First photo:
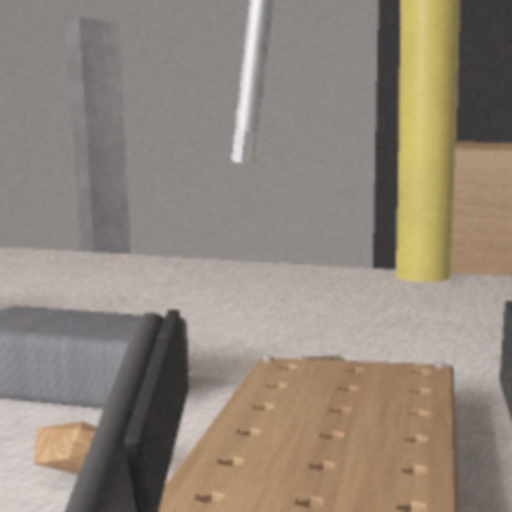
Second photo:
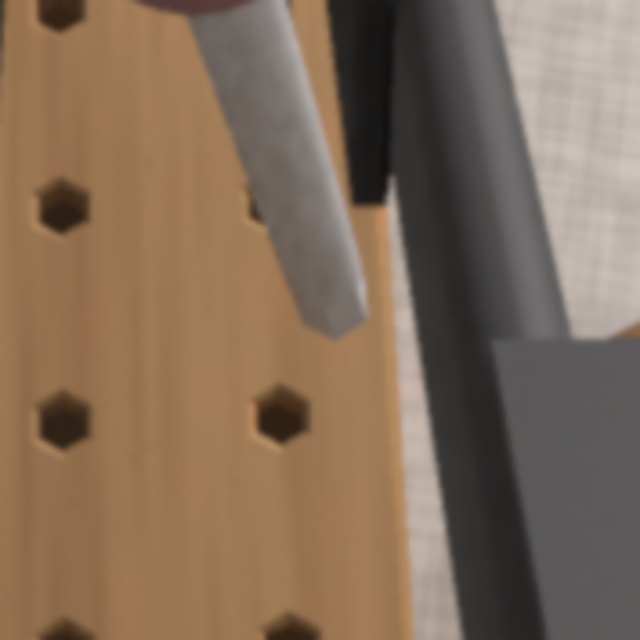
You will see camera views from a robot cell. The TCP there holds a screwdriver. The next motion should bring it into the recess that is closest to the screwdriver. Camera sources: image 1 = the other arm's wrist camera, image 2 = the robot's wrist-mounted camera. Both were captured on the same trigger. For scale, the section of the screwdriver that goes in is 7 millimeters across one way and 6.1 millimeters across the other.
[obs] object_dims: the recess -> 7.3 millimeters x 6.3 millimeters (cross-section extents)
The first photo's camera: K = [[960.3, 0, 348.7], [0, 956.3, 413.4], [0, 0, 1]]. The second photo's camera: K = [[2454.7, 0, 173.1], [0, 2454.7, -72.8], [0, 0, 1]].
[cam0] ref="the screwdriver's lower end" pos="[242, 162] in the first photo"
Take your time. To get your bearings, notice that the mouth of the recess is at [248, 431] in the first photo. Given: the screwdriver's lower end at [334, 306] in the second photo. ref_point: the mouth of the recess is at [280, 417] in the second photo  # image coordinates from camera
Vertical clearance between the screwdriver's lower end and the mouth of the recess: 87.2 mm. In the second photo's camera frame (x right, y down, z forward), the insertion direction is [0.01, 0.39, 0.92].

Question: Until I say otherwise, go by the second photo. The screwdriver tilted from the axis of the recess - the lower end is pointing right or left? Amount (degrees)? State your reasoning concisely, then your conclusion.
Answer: Lower end at [334, 306]
50 mm back along its center line: [265, 100]
If it were straight, that would be at [369, 141]
The difference has a component of 102.1 px left
At about 13.04 px/mm, that's 102.1 / 13.04 = 7.8 mm
Its top leans asin(7.8 / 50) = 9° that way, so its lower end points right
Final answer: Right, 9°
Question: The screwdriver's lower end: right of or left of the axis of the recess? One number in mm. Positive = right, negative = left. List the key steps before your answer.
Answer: Lower end at [334, 306], recess at [280, 417]
Gap along the axis ≈ 87.2 mm
Pushed straight in, it lands at [297, 479]
Its miss has a component of 16.3 px right
Scale that way ≈ 7.8 px/mm
Offset = 16.3 / 7.8 = 2.1 mm
Final answer: 2.1
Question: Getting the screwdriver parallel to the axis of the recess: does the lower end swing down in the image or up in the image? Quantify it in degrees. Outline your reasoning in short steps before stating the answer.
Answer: Lower end at [334, 306]
50 mm back along its center line: [265, 100]
If it were straight, that would be at [369, 141]
The difference has a component of 44.5 px up in the image
At about 12.38 px/mm, that's 44.5 / 12.38 = 3.6 mm
Its top leans asin(3.6 / 50) = 4° that way, so its lower end points down in the image
Final answer: Up, 4°
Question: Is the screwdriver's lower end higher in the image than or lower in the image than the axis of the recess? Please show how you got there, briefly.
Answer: Lower end at [334, 306], recess at [280, 417]
Gap along the axis ≈ 87.2 mm
Pushed straight in, it lands at [297, 479]
Its miss has a component of 62.2 px down in the image
Scale that way ≈ 7.82 px/mm
Offset = 62.2 / 7.82 = 8.0 mm
Final answer: Lower
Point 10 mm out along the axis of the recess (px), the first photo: [248, 403]
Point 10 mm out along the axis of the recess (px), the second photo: [282, 400]
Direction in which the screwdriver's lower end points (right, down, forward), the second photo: [0.16, 0.45, 0.88]
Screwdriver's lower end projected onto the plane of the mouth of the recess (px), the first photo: [247, 424]
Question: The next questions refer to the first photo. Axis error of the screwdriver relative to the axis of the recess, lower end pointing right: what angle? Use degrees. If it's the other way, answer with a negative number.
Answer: -8
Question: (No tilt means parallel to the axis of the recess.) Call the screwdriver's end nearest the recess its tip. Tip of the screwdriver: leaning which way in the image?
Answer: Left
